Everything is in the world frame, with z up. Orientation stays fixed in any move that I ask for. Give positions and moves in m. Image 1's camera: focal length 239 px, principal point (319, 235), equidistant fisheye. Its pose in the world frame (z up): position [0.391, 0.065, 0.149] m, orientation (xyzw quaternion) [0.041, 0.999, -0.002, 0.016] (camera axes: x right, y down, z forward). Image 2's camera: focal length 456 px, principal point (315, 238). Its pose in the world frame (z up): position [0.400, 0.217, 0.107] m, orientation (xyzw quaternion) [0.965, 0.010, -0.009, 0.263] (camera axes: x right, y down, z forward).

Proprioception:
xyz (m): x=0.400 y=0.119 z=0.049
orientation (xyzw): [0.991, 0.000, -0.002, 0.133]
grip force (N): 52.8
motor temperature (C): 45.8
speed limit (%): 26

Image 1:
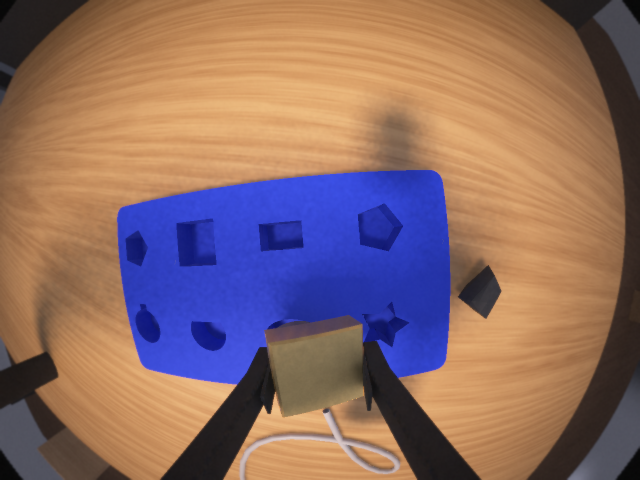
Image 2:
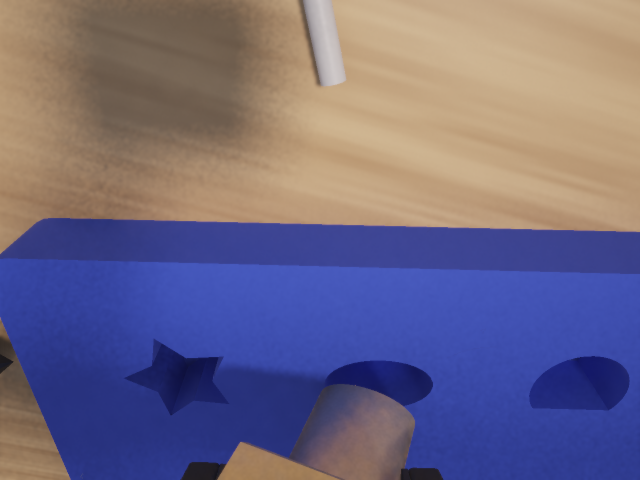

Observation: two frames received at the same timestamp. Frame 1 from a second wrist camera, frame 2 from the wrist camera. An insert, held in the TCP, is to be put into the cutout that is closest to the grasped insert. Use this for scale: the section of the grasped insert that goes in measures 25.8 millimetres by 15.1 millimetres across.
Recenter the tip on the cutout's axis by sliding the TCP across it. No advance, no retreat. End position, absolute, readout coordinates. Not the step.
x=0.404 y=0.122 z=0.049
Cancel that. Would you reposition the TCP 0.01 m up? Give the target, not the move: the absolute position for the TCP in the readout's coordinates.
x=0.400 y=0.119 z=0.059
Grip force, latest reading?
52.8 N
